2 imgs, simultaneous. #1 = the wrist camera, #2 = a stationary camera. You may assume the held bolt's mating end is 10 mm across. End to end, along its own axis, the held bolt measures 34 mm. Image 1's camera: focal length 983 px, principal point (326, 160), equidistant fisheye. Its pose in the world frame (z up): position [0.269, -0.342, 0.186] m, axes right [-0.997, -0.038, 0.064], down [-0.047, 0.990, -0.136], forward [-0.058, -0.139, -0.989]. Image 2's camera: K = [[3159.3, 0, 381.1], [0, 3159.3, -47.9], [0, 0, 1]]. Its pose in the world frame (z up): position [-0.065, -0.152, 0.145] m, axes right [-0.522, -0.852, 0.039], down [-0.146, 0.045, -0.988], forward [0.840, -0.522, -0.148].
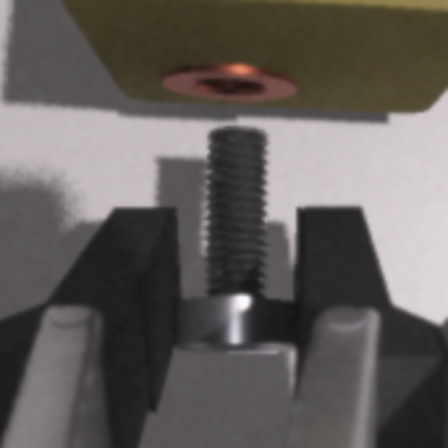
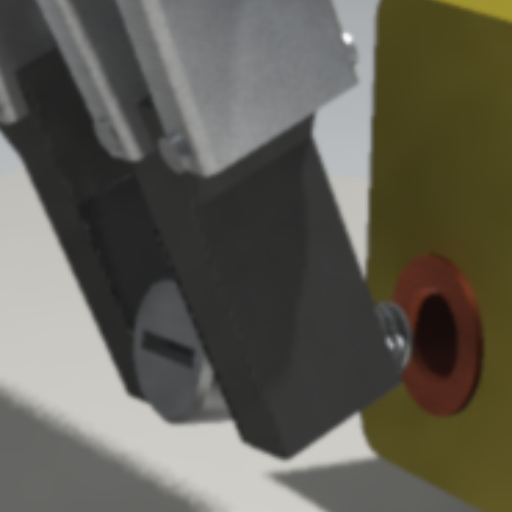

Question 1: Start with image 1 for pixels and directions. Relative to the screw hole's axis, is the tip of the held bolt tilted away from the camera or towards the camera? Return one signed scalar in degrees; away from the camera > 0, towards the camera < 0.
5

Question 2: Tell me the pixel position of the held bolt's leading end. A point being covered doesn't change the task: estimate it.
(238, 133)

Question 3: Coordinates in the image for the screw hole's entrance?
(229, 87)

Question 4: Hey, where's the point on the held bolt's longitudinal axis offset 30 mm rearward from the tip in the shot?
(235, 325)

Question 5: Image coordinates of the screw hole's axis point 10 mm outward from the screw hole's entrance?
(225, 149)

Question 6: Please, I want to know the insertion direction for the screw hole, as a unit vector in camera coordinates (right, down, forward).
[0.04, -0.99, 0.14]

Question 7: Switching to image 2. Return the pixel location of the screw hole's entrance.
(432, 335)

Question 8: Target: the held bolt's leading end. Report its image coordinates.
(392, 339)

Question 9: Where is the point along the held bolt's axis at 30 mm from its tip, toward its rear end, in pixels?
(194, 347)

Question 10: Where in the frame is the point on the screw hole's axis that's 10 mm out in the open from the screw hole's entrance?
(367, 343)

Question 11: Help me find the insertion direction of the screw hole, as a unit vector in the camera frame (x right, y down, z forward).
[0.85, -0.04, 0.52]

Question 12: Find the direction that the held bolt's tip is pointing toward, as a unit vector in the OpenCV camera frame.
[0.83, 0.03, 0.56]

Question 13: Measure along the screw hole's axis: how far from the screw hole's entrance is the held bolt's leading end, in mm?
7.4 mm

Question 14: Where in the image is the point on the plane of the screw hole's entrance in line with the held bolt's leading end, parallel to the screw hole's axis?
(439, 333)

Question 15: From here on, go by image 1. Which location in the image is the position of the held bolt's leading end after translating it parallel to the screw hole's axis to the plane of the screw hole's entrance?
(240, 86)
